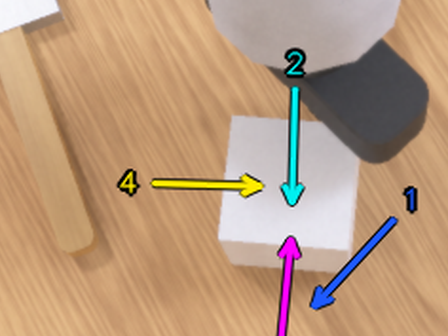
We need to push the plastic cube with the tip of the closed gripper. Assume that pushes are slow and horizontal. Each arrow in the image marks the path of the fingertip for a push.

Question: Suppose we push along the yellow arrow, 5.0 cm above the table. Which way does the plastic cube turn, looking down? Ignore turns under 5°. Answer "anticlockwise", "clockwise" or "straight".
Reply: straight
